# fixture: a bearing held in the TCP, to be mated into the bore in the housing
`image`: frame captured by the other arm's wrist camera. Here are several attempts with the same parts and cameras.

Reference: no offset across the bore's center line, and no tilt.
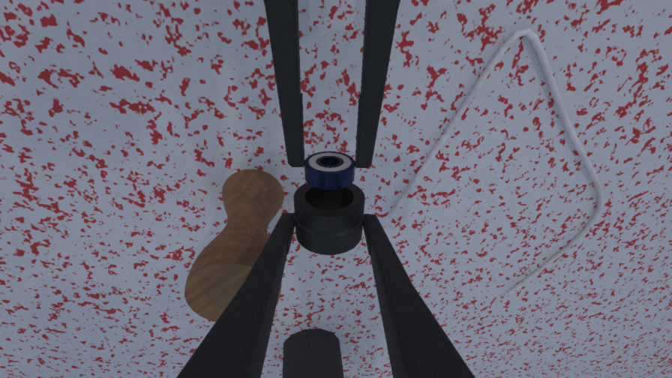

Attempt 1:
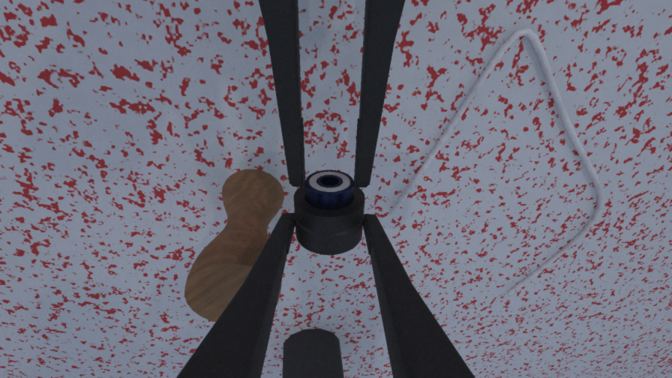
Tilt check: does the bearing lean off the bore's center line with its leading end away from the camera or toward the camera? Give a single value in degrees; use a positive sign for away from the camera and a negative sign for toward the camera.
0
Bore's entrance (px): x=329, y=195
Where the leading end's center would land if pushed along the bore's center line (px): x=329, y=195
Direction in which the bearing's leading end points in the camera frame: [-0.02, 0.86, 0.52]

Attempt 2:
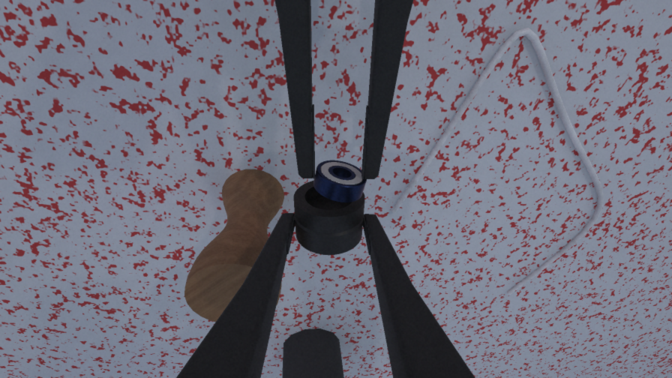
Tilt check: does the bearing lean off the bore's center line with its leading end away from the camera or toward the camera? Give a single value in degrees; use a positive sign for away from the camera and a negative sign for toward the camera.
1
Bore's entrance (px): x=329, y=195
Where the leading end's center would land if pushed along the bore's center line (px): x=337, y=200
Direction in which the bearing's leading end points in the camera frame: [-0.22, 0.83, 0.52]
